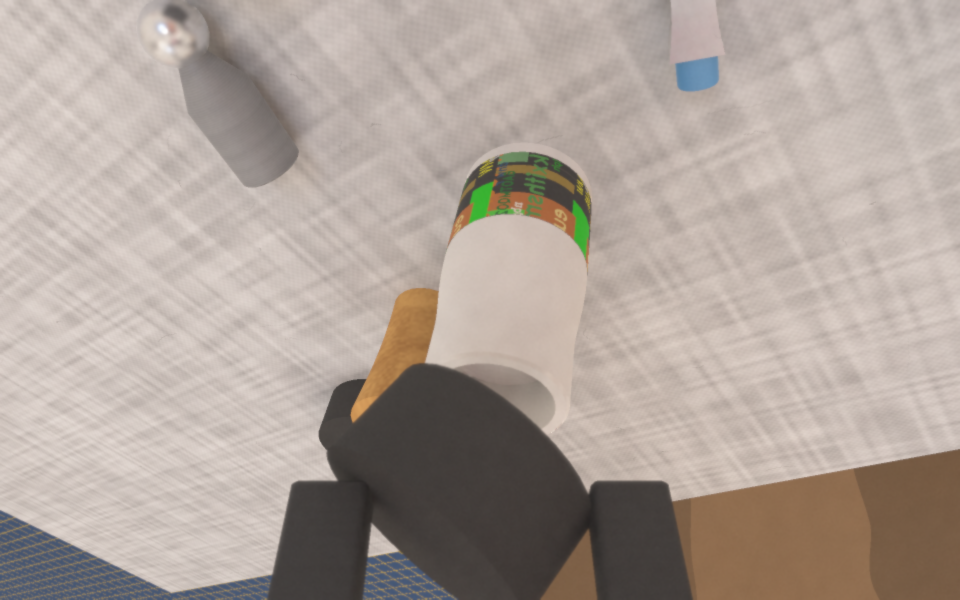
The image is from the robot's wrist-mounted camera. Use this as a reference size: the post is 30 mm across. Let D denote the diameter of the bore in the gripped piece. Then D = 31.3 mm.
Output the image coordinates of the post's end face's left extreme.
[421, 390]

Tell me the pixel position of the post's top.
[493, 402]

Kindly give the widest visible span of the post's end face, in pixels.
145

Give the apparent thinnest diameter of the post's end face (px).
84

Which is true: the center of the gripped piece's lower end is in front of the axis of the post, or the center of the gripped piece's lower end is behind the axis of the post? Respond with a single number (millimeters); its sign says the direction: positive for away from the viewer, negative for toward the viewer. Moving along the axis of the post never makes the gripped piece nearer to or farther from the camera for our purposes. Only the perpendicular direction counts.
-22

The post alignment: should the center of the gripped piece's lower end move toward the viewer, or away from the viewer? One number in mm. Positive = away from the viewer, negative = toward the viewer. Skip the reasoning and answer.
22

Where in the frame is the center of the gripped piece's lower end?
[492, 449]

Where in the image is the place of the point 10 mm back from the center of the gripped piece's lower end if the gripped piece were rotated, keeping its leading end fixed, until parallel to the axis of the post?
[482, 511]

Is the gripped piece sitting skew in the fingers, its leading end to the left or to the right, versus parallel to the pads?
right

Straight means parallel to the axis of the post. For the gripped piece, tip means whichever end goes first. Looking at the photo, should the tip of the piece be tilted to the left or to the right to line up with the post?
To the left.

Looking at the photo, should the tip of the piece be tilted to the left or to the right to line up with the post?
To the left.

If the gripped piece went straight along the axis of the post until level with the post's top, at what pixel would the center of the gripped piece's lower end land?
[510, 332]

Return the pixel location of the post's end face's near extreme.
[500, 357]

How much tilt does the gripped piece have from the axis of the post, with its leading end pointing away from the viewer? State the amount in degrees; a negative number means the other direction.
-8

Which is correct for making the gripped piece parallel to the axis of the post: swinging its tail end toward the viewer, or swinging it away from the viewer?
toward

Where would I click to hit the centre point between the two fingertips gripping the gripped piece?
[479, 493]

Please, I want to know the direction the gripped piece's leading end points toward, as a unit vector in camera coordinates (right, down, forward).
[0.61, -0.63, 0.48]

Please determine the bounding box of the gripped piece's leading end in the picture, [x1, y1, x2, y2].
[403, 362, 594, 531]
